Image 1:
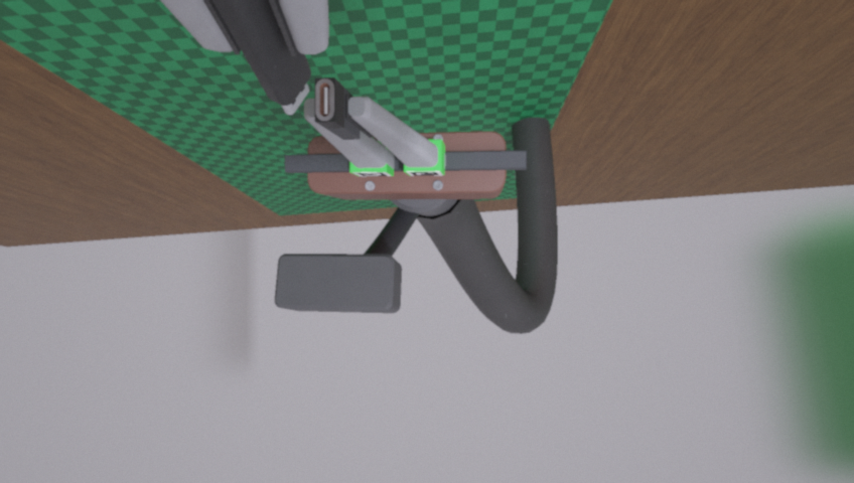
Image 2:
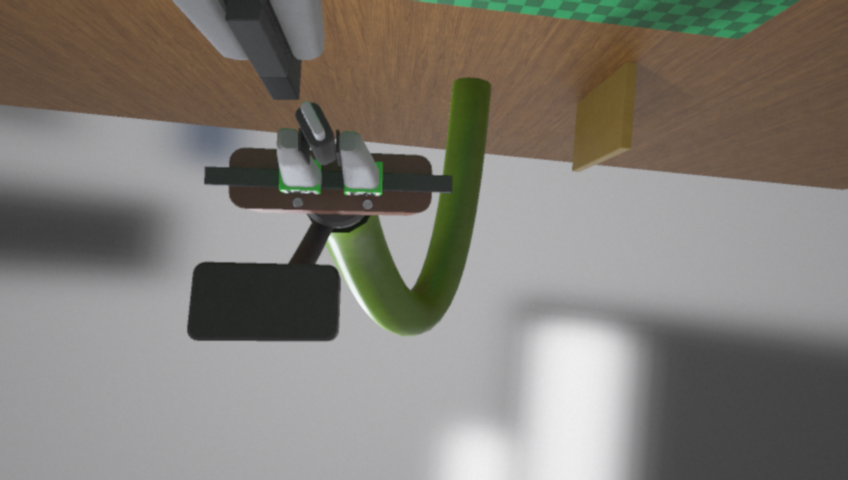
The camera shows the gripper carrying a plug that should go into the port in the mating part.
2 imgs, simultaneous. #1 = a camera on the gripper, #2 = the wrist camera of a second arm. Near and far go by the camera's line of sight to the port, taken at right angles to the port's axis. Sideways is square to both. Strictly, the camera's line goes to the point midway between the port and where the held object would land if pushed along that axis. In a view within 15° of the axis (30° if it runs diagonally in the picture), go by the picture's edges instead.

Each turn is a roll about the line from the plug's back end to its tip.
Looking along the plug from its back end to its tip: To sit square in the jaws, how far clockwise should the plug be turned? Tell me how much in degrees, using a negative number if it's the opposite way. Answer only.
-28.4

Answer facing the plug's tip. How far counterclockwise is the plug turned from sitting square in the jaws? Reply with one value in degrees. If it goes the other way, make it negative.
28.4

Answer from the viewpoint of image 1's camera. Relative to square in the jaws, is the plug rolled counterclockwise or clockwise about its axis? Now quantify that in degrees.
28.4° clockwise

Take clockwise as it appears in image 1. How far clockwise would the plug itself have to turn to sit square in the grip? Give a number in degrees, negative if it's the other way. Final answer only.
-28.4
